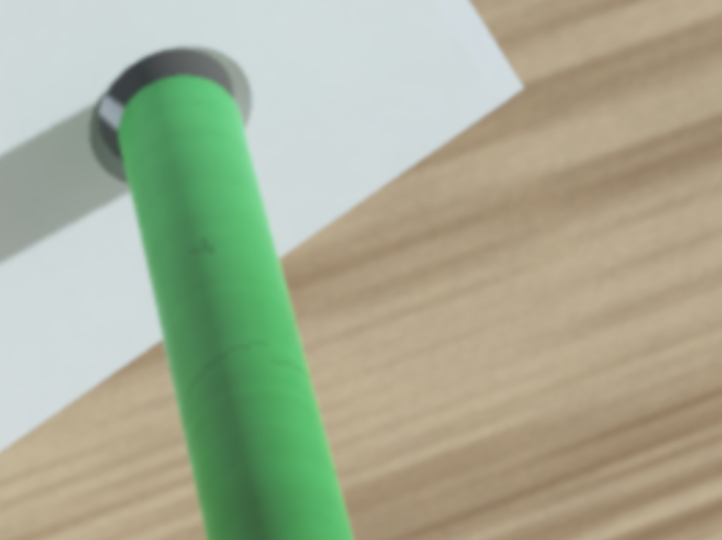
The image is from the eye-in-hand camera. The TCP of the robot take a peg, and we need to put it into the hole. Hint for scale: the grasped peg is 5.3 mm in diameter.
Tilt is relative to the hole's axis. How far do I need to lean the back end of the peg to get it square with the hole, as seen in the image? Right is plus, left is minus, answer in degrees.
8.5°
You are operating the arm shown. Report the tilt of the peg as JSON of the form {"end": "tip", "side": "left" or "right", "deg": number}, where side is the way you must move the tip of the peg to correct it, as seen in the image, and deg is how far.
{"end": "tip", "side": "left", "deg": 8.5}
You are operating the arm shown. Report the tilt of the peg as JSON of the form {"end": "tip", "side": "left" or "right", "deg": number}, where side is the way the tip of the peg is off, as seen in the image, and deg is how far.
{"end": "tip", "side": "right", "deg": 8.5}
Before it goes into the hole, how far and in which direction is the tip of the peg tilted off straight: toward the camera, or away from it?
7.7° away from the camera
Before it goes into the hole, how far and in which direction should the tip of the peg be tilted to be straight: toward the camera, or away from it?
7.7° toward the camera
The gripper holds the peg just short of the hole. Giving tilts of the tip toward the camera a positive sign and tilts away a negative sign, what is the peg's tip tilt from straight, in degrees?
-7.7°
